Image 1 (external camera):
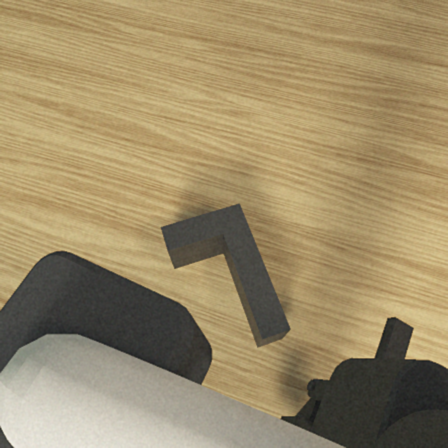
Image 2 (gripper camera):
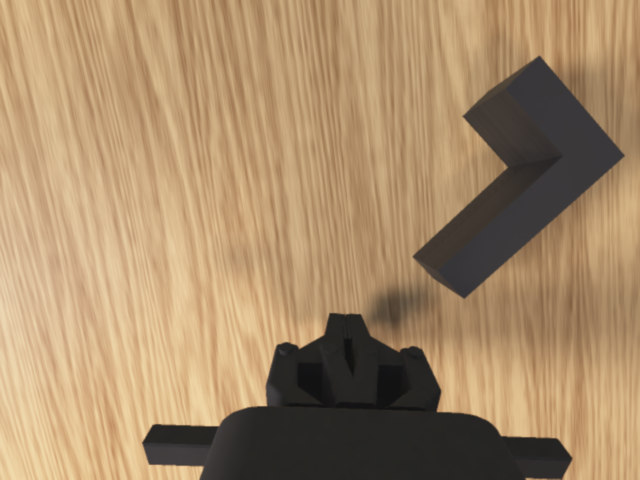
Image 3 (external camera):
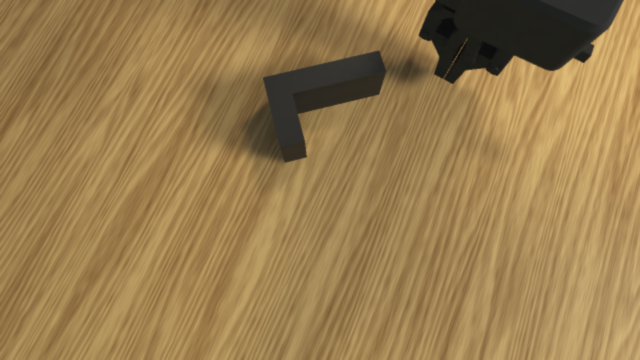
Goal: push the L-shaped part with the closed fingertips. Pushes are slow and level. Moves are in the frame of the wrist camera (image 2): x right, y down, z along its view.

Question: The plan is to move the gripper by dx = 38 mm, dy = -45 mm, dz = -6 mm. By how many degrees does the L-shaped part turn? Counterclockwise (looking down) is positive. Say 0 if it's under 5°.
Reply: 0

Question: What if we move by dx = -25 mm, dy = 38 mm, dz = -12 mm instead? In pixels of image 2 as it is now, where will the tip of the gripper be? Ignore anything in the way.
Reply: (281, 444)
